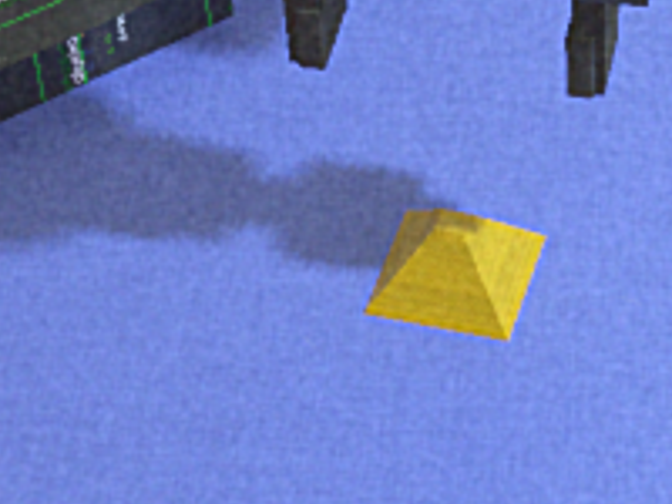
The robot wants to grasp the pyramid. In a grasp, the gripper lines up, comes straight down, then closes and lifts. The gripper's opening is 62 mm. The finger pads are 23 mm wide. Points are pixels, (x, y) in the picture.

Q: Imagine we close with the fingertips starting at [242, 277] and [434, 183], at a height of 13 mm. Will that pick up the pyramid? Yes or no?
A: No
